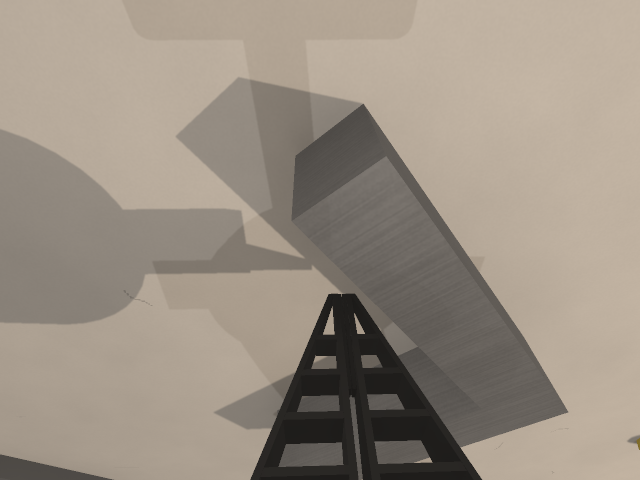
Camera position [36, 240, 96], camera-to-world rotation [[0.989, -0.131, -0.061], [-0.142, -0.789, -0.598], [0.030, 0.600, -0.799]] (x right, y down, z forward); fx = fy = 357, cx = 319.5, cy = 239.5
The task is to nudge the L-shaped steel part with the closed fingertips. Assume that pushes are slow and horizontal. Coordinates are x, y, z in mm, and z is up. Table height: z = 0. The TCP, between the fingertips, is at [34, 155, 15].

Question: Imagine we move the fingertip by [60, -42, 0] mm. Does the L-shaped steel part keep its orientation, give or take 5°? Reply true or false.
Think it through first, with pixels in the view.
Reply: The push goes from [341, 298] to [508, 355].
In the view, it goes mostly right.
The center of mass is at [408, 362]. Projected to the push's height, it's at [407, 357].
The push's line passes above the center of mass.
Pushing right, above the center of mass, turns it clockwise.
Answer: false

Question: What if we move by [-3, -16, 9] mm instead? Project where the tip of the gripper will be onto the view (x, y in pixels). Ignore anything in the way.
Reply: [338, 351]

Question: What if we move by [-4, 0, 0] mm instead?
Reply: [329, 299]

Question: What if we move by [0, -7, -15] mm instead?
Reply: [341, 283]
